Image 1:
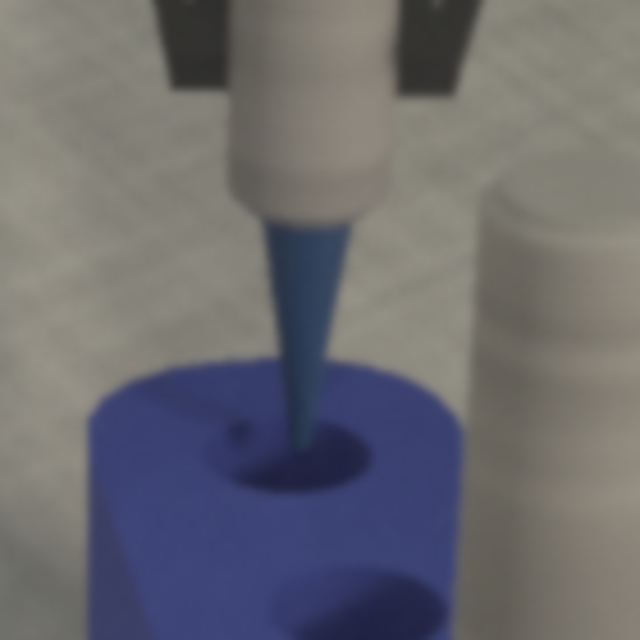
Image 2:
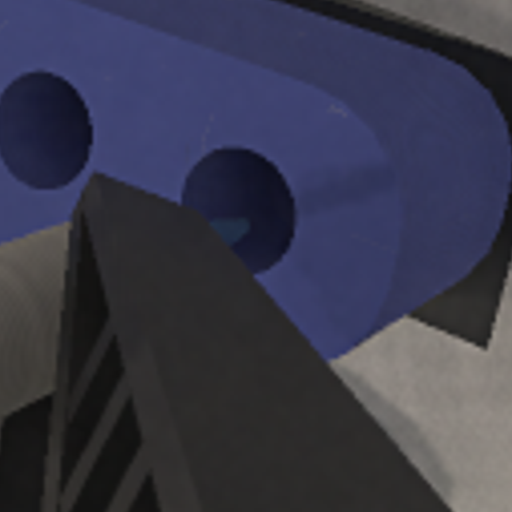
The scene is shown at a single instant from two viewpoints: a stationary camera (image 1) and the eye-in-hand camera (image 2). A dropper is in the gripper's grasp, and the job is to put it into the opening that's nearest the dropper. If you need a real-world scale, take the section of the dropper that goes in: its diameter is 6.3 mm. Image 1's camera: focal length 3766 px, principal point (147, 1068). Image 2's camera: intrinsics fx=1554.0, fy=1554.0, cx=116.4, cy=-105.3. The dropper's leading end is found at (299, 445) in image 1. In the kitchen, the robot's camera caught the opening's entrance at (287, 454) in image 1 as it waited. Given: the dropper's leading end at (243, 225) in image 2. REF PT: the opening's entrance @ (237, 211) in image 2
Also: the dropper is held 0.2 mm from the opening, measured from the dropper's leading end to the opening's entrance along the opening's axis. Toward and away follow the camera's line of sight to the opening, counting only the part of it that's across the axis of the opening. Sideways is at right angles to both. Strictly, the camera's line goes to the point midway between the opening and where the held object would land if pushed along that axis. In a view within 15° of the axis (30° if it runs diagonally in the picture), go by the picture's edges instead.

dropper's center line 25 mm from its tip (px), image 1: (311, 83)
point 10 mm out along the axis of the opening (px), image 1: (292, 315)
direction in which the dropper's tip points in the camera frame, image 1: [-0.01, 0.81, 0.58]
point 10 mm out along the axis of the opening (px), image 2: (182, 232)
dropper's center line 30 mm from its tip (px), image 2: (55, 305)
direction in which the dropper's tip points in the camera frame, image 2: [0.51, 0.00, 0.86]
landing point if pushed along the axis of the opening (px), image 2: (243, 225)
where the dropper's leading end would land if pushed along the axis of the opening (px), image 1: (299, 447)
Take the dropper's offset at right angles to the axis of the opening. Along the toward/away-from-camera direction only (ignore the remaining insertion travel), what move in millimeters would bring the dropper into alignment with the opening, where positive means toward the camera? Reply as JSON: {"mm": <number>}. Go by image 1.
{"mm": 1.1}
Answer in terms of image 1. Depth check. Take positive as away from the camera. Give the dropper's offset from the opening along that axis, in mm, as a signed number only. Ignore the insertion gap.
+1.1
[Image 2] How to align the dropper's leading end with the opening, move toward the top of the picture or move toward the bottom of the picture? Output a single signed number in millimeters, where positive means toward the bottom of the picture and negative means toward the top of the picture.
-1.3
